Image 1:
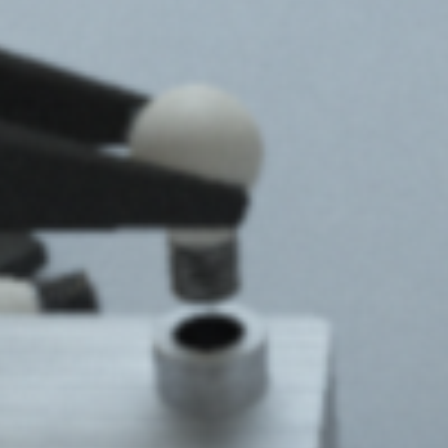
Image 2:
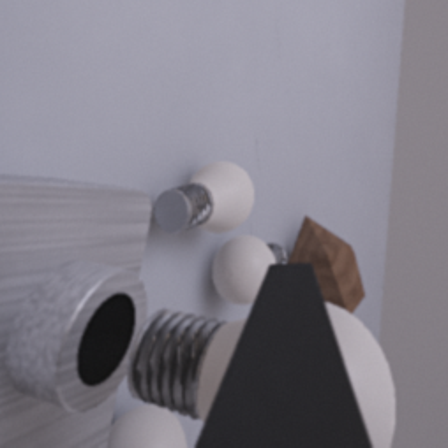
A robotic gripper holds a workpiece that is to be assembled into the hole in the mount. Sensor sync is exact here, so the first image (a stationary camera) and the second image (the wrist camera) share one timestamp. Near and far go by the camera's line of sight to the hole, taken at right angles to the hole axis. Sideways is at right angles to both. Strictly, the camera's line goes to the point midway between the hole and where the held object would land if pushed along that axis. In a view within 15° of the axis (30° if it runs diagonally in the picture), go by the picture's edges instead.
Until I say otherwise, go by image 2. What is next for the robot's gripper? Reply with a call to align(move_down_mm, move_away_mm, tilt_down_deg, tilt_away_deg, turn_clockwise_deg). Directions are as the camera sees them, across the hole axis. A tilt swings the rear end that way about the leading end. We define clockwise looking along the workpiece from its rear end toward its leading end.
align(-0.2, -0.2, 0, 0, 0)
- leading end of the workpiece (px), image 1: [206, 289]
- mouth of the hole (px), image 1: [208, 332]
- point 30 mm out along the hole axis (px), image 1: [198, 197]
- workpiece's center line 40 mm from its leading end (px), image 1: [192, 104]
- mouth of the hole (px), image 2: [108, 337]
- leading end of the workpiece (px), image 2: [152, 351]
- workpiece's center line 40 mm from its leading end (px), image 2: [377, 414]
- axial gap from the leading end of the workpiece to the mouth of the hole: 9.8 mm
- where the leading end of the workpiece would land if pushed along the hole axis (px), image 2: [108, 339]
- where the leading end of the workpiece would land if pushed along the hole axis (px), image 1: [209, 333]
